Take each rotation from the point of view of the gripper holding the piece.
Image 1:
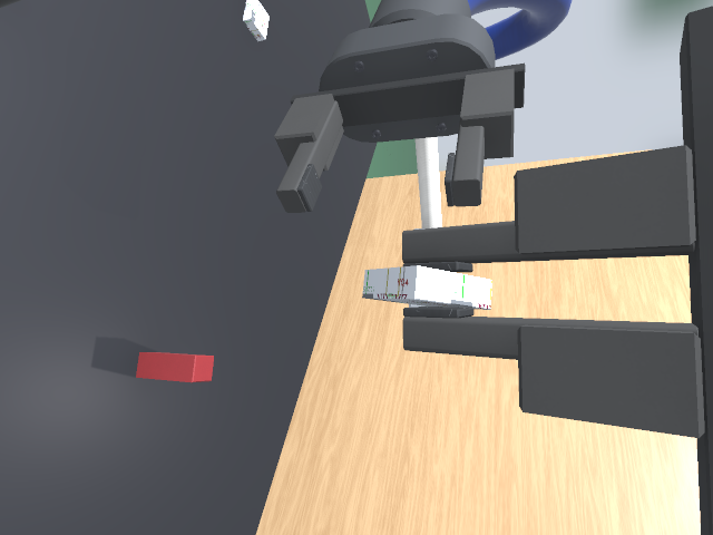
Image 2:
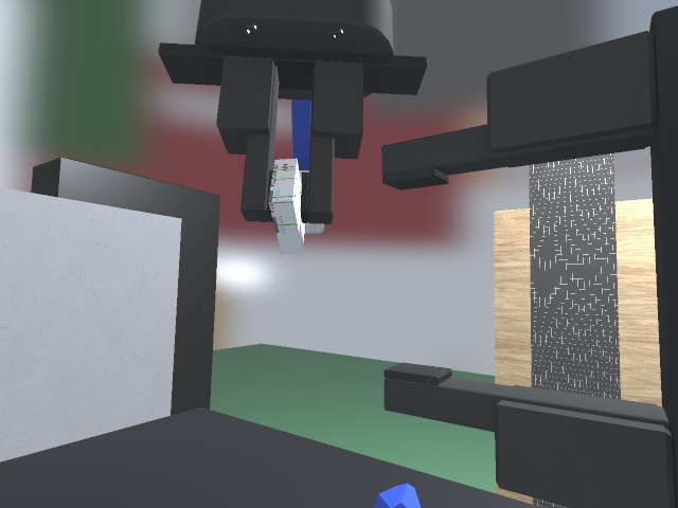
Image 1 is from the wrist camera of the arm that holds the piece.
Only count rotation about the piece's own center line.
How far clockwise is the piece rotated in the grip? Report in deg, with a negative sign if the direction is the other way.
7.1
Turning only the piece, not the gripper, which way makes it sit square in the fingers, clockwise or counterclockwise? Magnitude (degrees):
counterclockwise, 7.1 degrees
